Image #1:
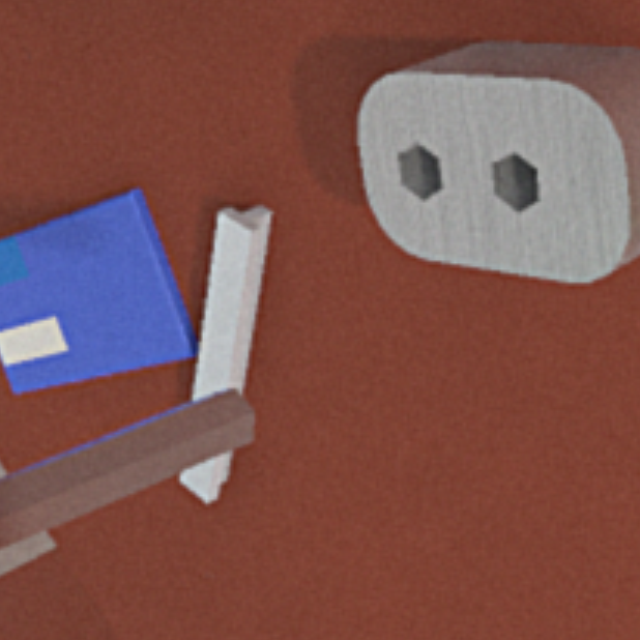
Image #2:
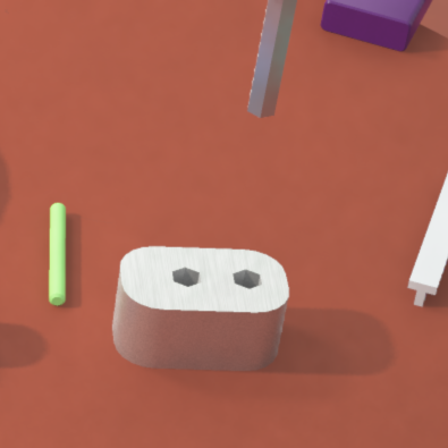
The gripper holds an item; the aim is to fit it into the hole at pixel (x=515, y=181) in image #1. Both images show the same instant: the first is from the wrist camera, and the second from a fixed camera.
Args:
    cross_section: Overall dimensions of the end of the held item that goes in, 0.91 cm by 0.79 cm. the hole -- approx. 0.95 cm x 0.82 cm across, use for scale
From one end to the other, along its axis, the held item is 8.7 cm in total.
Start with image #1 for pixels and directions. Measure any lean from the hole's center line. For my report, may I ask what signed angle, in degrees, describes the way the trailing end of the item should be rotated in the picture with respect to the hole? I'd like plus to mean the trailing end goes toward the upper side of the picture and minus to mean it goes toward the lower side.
-3°
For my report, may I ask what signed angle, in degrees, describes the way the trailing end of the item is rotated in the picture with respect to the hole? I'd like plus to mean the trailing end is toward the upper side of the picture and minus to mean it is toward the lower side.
+3°
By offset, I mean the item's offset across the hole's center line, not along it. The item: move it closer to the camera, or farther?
Closer
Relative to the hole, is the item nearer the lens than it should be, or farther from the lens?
Farther
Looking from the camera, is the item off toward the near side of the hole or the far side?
Far side
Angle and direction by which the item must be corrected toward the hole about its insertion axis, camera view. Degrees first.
11° counterclockwise
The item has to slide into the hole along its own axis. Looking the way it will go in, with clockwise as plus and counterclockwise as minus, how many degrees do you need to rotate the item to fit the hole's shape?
-11°
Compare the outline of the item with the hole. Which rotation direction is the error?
Clockwise
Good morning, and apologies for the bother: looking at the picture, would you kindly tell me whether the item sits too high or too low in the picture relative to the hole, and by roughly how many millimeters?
Too low, by 12.0 mm
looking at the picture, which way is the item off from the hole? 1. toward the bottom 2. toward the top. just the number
1
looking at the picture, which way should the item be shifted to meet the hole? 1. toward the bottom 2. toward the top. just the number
2
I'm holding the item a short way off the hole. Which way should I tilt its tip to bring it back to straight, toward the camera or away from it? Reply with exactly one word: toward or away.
toward
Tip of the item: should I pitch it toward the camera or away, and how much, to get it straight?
Toward, 2°
